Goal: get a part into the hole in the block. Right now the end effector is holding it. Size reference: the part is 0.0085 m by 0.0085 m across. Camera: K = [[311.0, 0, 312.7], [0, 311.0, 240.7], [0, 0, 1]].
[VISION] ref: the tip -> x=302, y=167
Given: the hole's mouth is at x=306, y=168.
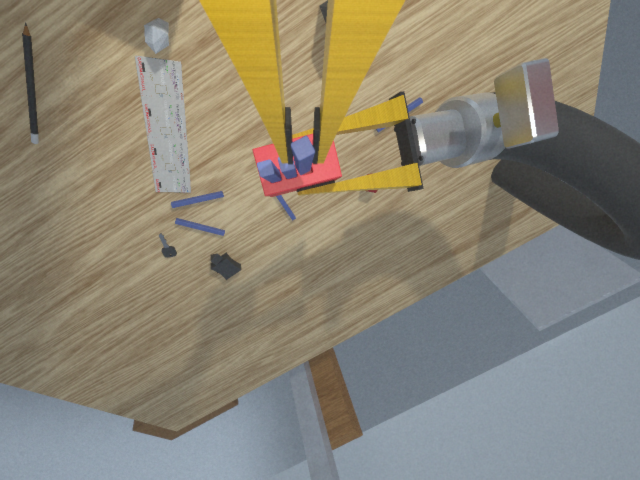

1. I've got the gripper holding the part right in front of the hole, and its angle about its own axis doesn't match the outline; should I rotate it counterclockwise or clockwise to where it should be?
Rotate it 13° clockwise.
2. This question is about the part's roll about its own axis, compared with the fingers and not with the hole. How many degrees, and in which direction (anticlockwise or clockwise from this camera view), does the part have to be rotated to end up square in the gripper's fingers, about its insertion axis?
27°, clockwise
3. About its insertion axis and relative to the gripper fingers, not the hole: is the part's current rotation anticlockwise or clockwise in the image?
anticlockwise
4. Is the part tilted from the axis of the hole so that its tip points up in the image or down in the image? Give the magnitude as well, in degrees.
0°
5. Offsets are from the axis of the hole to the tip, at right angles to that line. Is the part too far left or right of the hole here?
left
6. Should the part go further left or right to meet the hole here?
right
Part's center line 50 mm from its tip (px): x=302, y=158
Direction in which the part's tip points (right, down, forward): [-0.03, -0.13, 0.99]
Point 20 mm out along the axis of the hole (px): x=306, y=165
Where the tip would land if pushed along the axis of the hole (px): x=302, y=169
